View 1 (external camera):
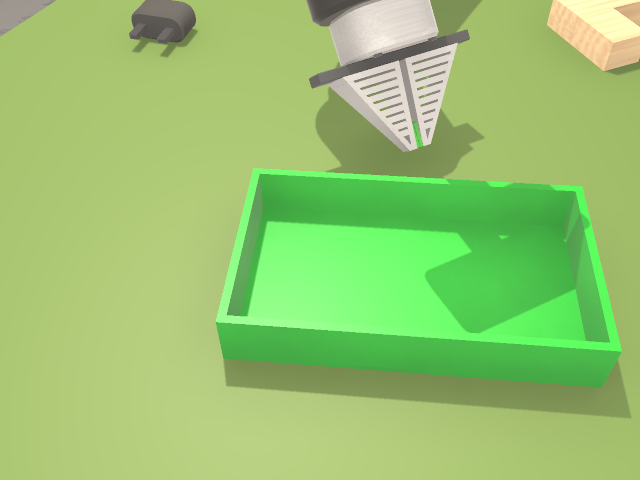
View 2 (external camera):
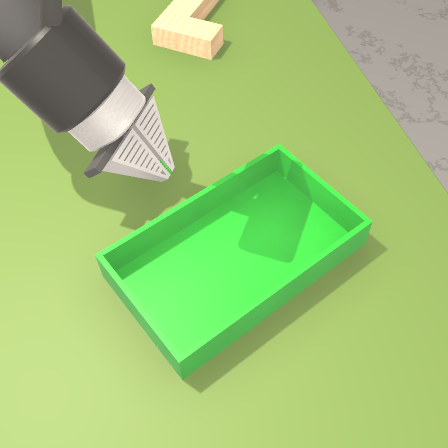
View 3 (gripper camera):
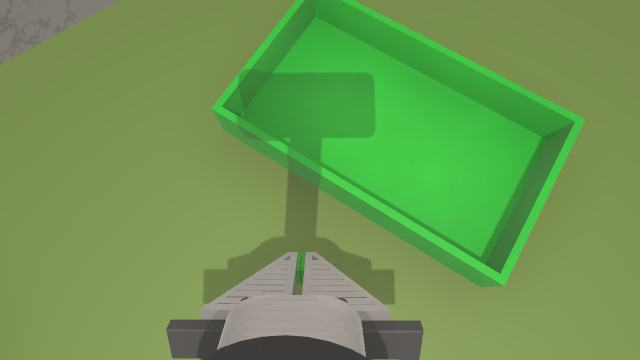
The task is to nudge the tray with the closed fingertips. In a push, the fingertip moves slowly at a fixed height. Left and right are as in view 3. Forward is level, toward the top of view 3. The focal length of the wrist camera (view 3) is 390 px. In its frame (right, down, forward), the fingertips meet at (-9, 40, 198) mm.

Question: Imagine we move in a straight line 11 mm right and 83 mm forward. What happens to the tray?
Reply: It slides, and turns clockwise by about 25° (seen from above).

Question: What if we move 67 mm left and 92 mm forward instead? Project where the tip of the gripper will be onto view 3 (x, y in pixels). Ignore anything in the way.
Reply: (188, 96)
